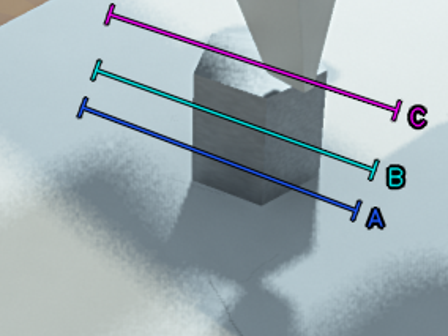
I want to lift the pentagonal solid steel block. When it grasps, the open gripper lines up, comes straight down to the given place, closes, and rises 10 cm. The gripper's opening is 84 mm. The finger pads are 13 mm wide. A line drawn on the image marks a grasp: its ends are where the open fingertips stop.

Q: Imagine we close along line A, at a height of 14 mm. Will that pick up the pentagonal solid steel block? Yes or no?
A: Yes
